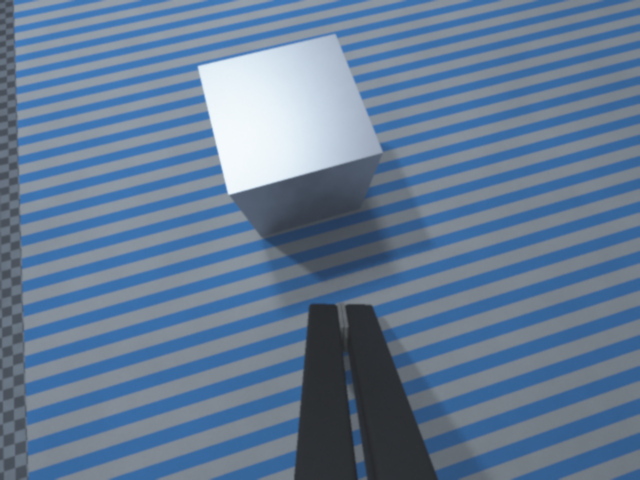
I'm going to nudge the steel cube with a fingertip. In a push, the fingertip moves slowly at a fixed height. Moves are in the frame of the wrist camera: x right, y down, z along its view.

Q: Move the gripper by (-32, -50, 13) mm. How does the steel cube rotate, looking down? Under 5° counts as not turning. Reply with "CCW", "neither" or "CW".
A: CW

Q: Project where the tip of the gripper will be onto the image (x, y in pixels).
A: (275, 209)

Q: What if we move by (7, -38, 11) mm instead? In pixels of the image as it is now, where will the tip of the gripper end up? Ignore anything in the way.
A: (351, 232)

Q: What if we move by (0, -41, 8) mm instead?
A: (339, 225)

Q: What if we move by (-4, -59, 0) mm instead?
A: (332, 186)
